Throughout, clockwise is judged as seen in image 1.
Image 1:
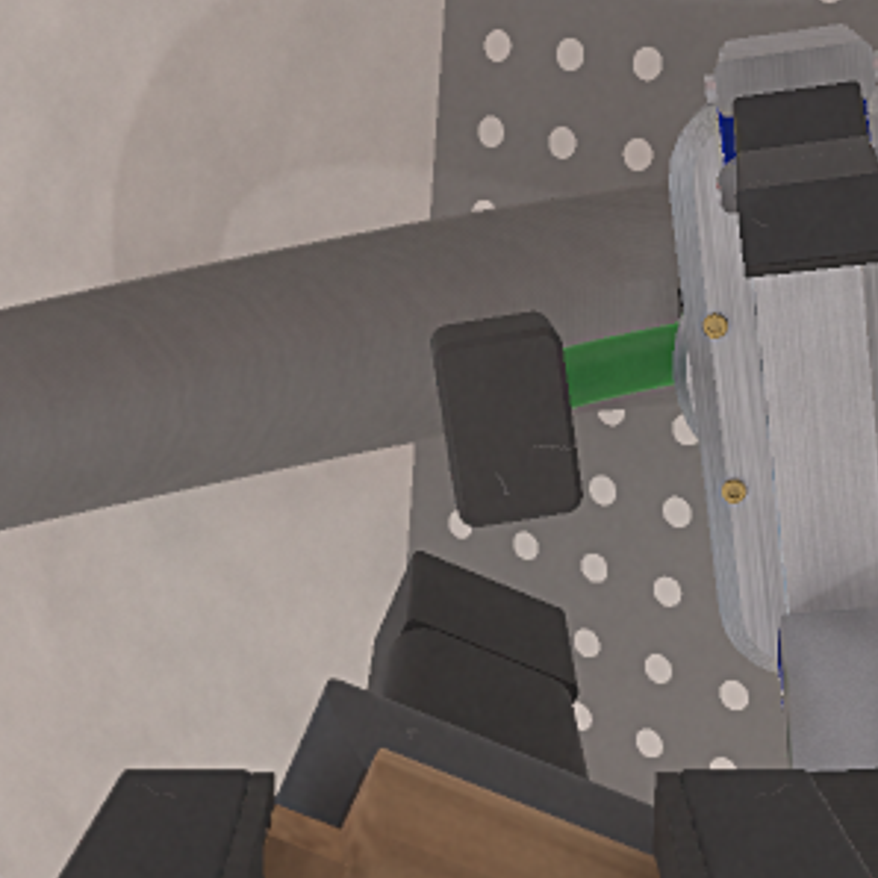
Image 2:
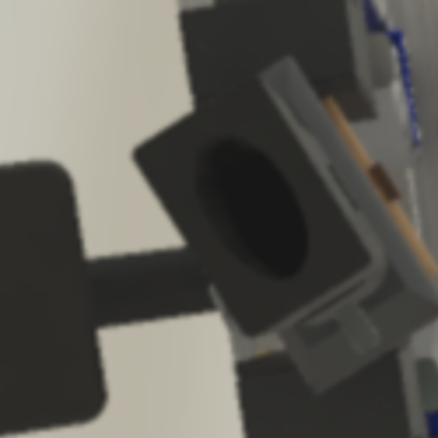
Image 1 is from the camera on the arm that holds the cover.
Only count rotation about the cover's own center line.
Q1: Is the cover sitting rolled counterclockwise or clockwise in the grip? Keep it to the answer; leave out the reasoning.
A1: Clockwise
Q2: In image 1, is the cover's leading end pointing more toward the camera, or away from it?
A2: Away
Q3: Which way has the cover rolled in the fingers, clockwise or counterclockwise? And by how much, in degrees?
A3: Clockwise, 23.6°
